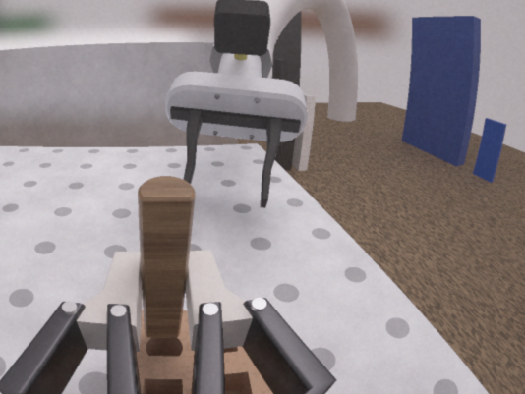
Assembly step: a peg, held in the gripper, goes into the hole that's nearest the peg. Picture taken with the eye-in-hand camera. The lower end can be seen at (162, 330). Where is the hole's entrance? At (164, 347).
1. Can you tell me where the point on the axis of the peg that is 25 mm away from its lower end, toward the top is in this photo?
(163, 303)
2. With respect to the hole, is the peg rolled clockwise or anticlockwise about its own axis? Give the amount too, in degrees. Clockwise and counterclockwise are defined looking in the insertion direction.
anticlockwise, 2°
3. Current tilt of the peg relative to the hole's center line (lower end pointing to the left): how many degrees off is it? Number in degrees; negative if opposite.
1
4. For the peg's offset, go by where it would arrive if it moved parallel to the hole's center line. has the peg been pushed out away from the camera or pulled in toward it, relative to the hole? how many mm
pushed out away from the camera, 5.2 mm
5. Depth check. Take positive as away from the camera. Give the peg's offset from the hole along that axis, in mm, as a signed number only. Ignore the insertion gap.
+5.2
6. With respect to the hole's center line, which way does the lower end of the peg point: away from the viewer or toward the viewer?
away
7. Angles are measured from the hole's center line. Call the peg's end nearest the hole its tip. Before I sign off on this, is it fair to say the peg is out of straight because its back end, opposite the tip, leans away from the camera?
No
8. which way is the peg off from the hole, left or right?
left
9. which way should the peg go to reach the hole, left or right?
right
